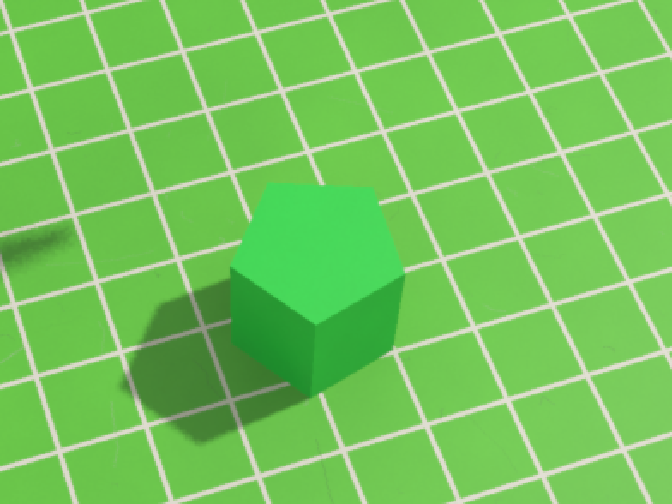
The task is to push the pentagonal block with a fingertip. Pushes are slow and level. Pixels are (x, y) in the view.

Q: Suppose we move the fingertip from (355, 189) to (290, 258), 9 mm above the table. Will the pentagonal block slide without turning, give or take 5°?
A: No
